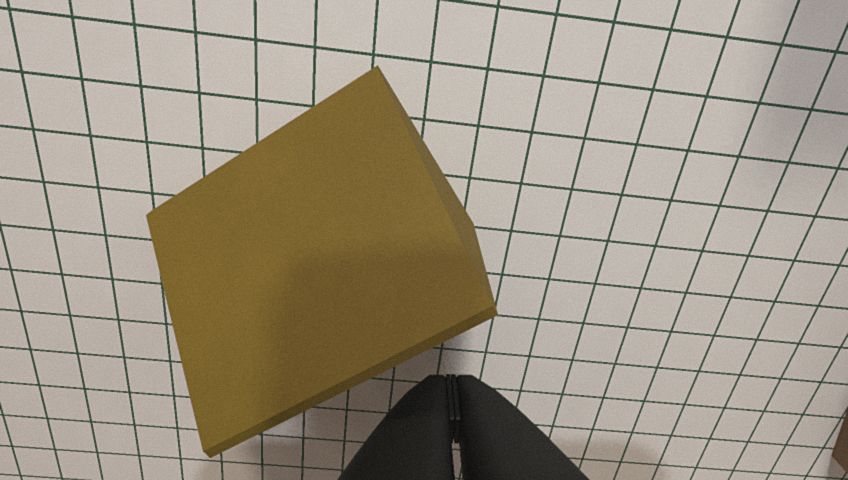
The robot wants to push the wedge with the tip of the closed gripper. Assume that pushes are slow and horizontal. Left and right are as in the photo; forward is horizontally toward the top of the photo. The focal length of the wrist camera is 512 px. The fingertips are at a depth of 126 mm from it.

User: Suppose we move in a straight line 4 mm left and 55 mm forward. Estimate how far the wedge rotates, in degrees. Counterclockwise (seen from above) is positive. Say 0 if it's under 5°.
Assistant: 43

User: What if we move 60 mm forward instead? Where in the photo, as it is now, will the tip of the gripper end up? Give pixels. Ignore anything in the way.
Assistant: [456, 147]
